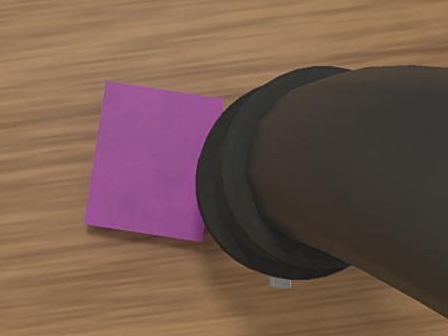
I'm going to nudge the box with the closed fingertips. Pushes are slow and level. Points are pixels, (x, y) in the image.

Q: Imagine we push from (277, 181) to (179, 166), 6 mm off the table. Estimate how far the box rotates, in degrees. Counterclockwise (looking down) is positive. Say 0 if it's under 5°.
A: 0

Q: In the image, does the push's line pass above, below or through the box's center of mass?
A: Through it

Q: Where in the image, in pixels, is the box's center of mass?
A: (154, 163)
